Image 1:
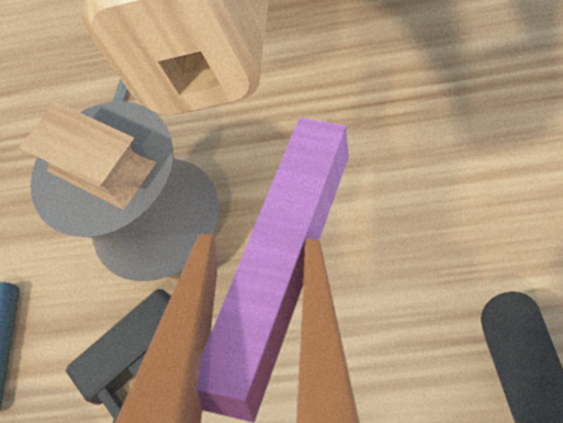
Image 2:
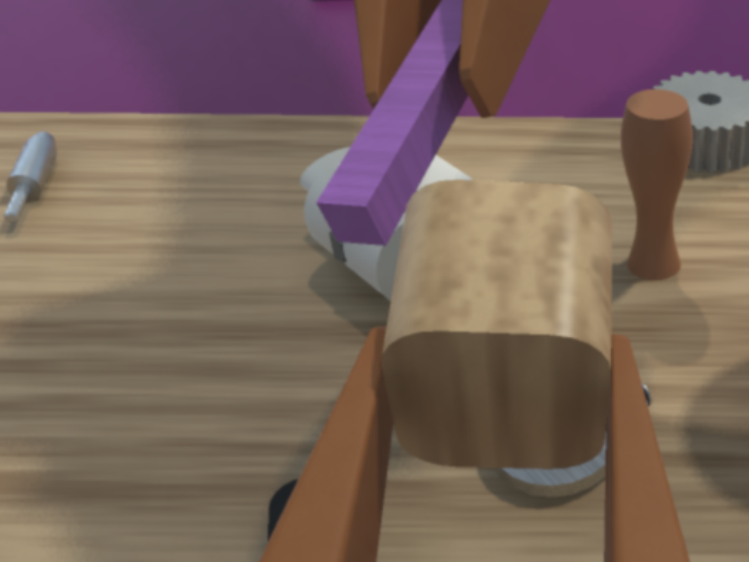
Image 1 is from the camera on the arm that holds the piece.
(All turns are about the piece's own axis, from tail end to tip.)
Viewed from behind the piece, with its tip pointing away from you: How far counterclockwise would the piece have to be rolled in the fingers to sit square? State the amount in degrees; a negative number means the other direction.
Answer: -7
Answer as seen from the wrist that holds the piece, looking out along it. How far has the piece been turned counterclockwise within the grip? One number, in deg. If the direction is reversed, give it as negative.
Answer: 7
